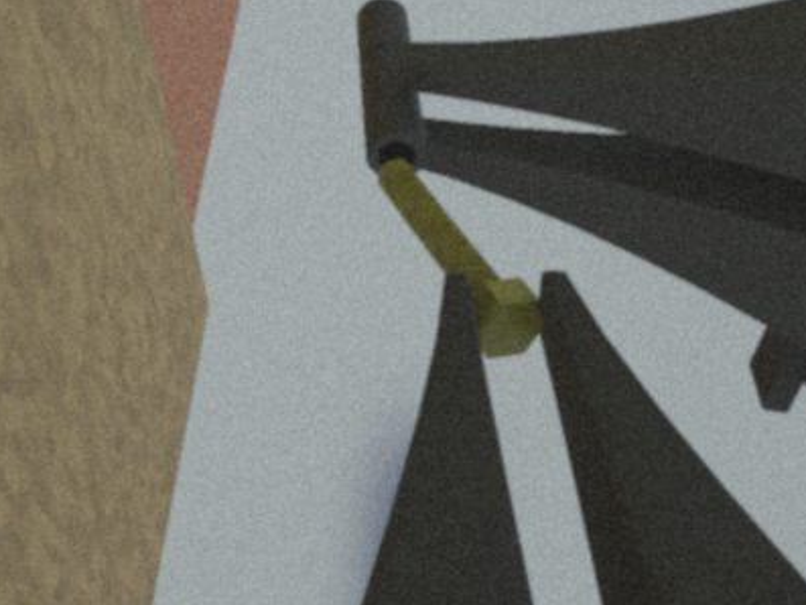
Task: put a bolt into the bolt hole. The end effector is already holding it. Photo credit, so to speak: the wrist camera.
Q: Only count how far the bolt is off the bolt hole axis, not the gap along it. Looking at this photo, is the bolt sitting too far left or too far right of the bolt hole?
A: It's sitting too far left.
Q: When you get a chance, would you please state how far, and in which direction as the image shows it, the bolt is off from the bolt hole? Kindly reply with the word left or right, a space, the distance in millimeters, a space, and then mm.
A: left 0.9 mm
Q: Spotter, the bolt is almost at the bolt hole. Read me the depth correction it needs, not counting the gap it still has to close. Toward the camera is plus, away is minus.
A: -6.2 mm
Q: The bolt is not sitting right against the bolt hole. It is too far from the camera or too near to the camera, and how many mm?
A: Too near to the camera, by 6.2 mm.
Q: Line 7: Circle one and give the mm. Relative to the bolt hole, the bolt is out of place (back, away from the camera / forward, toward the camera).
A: Forward, toward the camera, 6.2 mm
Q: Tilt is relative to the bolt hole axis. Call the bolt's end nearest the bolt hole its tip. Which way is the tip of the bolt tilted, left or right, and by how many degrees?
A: Left, 18.3 degrees
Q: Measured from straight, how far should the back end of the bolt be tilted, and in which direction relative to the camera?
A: 7.1°, away from the camera
